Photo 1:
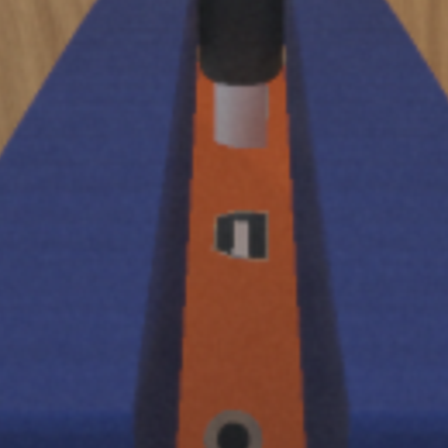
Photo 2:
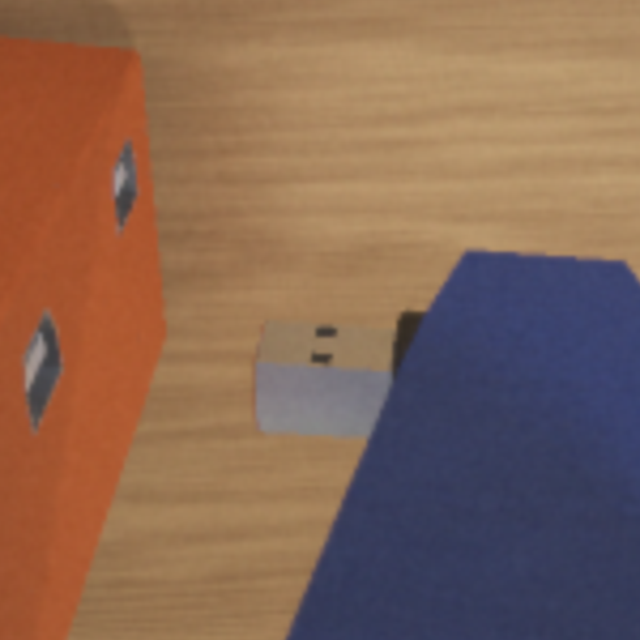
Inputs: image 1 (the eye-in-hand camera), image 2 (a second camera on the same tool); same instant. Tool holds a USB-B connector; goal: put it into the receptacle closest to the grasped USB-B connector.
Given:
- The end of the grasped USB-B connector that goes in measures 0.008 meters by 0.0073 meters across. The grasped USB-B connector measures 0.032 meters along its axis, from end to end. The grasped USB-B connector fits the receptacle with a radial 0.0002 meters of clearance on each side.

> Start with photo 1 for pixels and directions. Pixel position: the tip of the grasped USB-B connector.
(241, 129)
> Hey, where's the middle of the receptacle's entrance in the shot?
(241, 234)
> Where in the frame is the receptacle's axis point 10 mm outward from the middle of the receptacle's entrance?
(243, 181)
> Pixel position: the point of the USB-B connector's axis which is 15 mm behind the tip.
(241, 44)
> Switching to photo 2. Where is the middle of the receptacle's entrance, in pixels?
(42, 366)
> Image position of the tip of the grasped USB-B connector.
(260, 370)
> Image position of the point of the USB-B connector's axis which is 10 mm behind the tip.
(372, 378)
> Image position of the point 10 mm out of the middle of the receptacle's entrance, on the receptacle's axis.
(158, 374)
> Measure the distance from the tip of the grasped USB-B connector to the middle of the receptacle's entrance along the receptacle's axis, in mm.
19
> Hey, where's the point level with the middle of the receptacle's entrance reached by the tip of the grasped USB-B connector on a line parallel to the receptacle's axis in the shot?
(43, 356)
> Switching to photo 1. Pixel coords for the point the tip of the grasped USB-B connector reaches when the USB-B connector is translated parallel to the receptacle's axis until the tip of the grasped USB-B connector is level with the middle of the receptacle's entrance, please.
(237, 229)
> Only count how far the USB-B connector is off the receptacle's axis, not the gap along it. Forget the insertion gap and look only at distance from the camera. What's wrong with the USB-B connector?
Too far from the camera.
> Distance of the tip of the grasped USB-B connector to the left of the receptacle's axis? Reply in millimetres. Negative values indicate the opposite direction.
1
